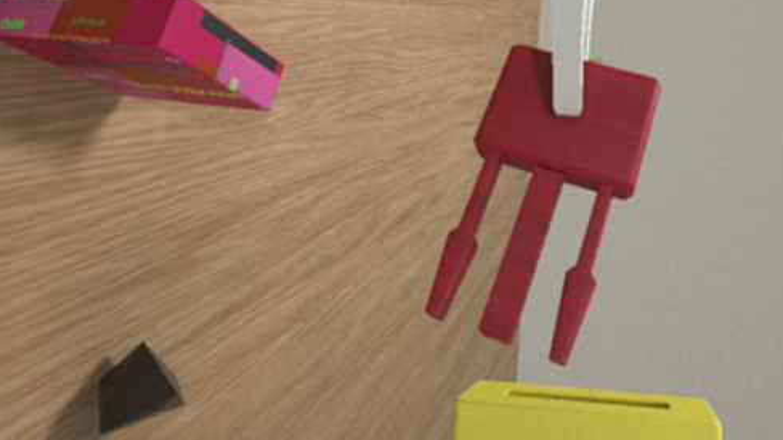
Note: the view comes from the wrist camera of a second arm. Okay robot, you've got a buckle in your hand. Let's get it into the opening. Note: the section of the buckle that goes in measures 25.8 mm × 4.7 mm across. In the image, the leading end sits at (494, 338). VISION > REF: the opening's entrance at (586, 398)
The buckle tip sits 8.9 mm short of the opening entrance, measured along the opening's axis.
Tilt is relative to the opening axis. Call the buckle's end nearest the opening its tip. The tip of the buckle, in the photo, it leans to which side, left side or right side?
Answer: left
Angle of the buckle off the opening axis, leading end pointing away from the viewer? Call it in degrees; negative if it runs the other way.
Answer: -14.1
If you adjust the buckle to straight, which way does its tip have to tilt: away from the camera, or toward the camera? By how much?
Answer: Away from the camera, 14.1 degrees
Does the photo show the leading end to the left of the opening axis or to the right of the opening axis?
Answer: left
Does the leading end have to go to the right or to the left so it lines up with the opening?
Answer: right
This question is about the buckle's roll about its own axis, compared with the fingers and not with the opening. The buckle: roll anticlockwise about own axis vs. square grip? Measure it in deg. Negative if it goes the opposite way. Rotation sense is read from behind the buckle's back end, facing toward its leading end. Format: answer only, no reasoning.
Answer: -2.6
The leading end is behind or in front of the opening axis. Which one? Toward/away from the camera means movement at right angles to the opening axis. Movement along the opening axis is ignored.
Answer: in front
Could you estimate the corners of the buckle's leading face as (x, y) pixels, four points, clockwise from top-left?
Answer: (423, 310), (565, 363), (565, 367), (429, 316)
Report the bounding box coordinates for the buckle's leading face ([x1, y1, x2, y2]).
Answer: [423, 310, 565, 367]
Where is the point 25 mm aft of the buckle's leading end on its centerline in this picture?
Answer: (543, 192)
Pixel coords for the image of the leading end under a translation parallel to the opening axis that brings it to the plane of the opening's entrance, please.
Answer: (490, 402)
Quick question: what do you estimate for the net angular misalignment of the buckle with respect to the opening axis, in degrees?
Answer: 21.2
